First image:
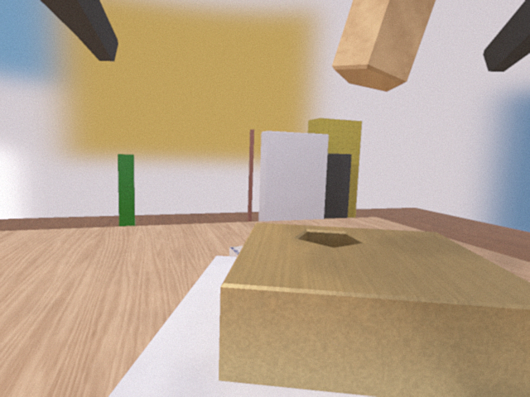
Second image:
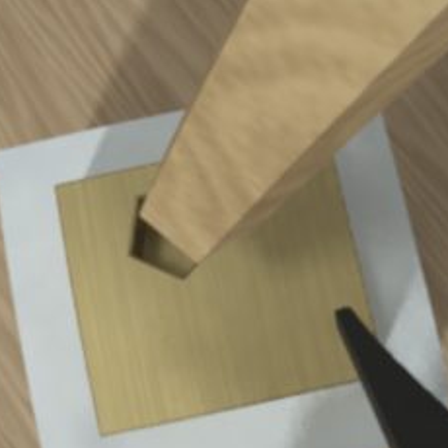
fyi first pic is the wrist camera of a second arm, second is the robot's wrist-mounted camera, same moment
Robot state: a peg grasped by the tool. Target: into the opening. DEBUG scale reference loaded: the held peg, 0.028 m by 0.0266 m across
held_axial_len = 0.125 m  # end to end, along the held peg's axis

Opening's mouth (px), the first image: (329, 237)
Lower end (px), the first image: (367, 80)
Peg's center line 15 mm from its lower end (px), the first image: (380, 40)
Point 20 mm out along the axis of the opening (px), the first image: (331, 192)
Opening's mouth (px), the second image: (173, 229)
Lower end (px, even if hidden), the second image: (199, 203)
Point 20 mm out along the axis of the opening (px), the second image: (167, 215)
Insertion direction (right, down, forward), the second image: [-0.08, 0.16, 0.98]
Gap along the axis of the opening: 65 mm
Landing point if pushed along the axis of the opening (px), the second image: (209, 253)
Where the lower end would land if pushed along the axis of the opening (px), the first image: (355, 244)
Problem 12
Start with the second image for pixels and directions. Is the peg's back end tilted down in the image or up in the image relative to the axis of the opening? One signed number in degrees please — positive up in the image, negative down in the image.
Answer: 4
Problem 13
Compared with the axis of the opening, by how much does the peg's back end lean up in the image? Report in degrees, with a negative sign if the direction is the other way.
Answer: 4
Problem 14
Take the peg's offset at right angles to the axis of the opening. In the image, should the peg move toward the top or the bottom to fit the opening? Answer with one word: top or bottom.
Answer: top
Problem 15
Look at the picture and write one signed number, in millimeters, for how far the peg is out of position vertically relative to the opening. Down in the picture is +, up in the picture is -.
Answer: +8 mm
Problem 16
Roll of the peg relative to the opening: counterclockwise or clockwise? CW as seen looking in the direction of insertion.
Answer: Clockwise
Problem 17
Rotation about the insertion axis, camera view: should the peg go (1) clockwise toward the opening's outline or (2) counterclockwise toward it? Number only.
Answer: 2
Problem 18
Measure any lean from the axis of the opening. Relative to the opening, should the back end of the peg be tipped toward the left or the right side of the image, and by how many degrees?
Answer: Toward the left side, 15 degrees
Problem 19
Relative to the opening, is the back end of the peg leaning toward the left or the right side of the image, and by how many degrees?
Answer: Toward the right side, 15 degrees
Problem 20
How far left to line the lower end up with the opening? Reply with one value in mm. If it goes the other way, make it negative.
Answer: 12
